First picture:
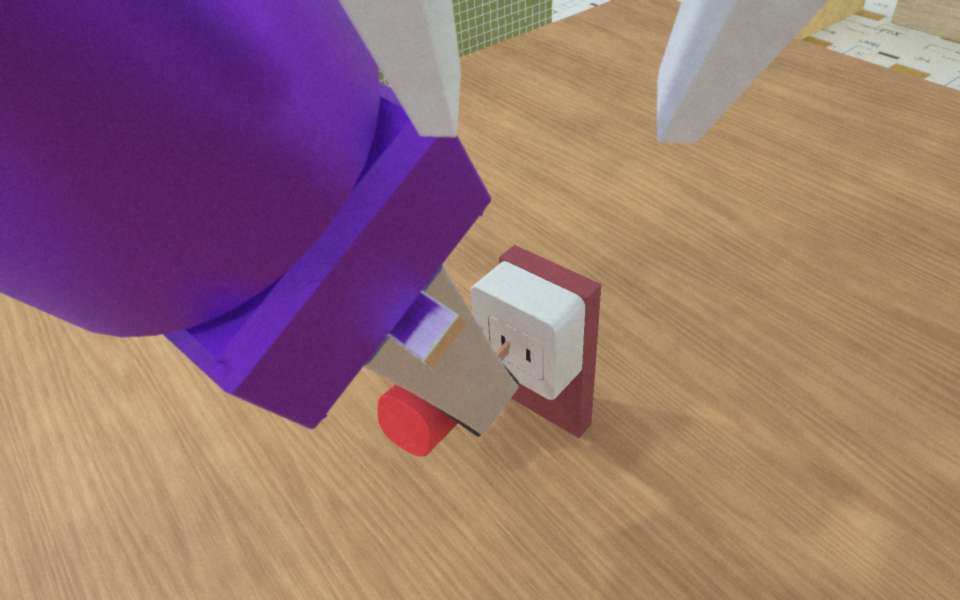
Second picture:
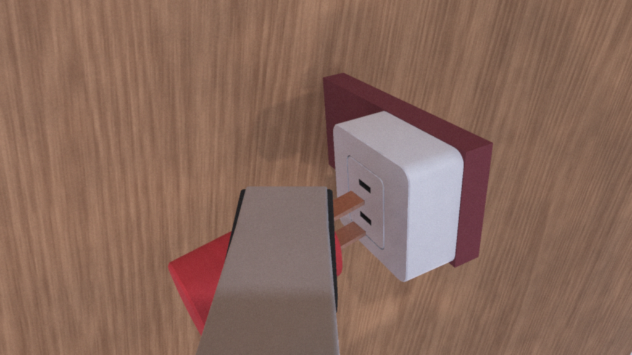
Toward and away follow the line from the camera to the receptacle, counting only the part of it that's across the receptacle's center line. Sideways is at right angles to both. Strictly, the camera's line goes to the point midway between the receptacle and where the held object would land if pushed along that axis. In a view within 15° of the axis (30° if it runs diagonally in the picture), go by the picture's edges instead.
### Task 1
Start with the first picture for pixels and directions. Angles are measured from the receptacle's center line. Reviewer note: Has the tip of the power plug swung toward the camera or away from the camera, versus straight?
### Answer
The tip has swung 8.2° away from the camera.

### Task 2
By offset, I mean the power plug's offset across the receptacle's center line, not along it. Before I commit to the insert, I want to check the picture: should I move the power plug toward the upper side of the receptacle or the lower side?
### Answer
Move it toward the lower side in the picture.

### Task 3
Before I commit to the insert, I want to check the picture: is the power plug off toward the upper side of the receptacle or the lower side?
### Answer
It's off toward the upper side in the picture.

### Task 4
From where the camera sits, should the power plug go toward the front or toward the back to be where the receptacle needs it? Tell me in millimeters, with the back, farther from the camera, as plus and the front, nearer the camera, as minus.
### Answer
+5.6 mm

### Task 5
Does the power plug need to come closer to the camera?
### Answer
No.

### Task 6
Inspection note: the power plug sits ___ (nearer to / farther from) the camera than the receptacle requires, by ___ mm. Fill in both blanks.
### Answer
Nearer to, 5.6 mm

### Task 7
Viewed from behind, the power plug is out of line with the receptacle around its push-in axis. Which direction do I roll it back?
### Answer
Counterclockwise
